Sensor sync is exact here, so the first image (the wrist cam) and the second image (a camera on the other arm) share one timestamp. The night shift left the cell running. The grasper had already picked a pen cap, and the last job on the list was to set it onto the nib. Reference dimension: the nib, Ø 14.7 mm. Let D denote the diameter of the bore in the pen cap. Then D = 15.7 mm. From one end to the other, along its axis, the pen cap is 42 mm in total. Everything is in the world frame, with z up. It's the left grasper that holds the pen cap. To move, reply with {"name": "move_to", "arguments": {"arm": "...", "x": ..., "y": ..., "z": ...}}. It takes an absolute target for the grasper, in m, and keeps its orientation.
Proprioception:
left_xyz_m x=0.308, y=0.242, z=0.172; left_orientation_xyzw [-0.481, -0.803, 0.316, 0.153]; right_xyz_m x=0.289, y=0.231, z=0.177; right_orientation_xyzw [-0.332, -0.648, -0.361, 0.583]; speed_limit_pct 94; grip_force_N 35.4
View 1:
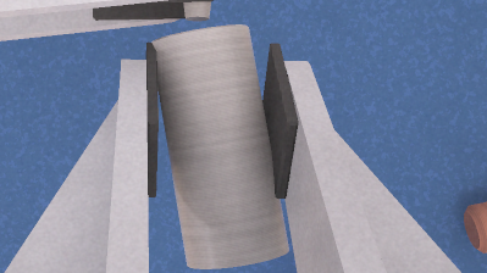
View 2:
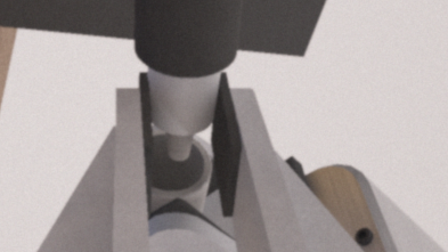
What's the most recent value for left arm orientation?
[-0.481, -0.803, 0.316, 0.153]
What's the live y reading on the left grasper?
0.242
